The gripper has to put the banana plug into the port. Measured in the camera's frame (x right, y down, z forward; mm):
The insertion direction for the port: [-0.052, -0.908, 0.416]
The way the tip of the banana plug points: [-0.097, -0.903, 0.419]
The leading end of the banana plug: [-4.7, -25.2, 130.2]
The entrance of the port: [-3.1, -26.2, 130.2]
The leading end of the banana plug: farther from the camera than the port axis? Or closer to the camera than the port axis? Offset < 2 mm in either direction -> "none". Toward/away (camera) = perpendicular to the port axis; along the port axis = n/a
none
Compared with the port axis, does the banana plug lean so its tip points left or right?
Left
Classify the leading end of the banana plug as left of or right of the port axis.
Left
